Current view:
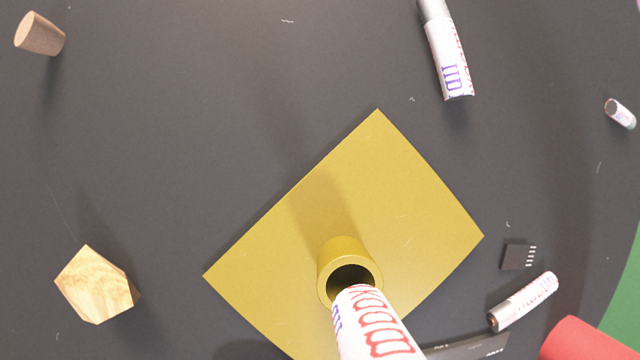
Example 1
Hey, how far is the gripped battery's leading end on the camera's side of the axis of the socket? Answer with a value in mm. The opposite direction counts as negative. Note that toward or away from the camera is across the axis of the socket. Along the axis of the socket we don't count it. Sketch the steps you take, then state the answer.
Leading end at (359, 308), socket at (350, 287)
Gap along the axis ≈ 19.8 mm
Pushed straight in, it lands at (351, 285)
Its miss has a component of 0.8 px toward the camera
Scale that way ≈ 2.24 px/mm
Offset = 0.8 / 2.24 = 0.4 mm
So: 0.4

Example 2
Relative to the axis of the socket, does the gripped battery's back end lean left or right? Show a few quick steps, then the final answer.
Leading end at (359, 308)
20 mm back along its center line: (372, 342)
If it were straight, that would be at (369, 342)
The difference has a component of 3.0 px right
At about 3.88 px/mm, that's 3.0 / 3.88 = 0.8 mm
Its back end leans asin(0.8 / 20) = 2° that way, so its leading end points left
So: right
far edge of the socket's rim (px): (356, 307)
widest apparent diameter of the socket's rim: 50 px
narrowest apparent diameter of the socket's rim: 44 px
